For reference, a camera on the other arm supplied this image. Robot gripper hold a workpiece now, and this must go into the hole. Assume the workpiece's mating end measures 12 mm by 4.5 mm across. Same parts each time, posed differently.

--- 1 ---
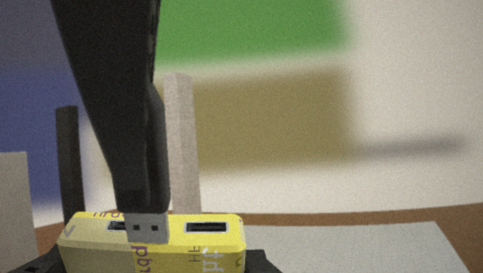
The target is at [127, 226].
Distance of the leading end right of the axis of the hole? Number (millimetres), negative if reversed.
6.1
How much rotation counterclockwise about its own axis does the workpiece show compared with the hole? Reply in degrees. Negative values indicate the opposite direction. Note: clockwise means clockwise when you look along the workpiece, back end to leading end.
-1
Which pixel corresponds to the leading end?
[149, 239]

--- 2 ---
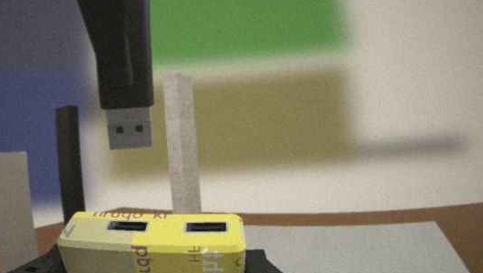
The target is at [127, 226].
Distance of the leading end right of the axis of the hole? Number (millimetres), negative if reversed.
4.7
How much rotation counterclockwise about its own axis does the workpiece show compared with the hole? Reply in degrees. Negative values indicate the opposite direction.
11
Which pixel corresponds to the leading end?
[131, 146]

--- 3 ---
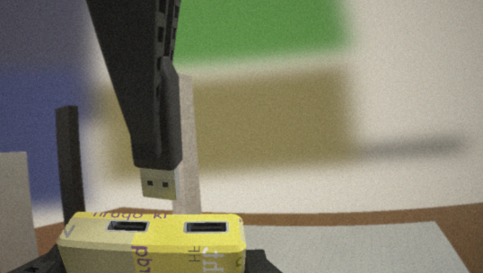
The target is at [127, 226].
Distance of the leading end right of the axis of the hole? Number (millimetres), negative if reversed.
12.5
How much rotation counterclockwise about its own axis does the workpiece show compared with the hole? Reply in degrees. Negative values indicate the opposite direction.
-13
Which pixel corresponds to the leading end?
[161, 195]
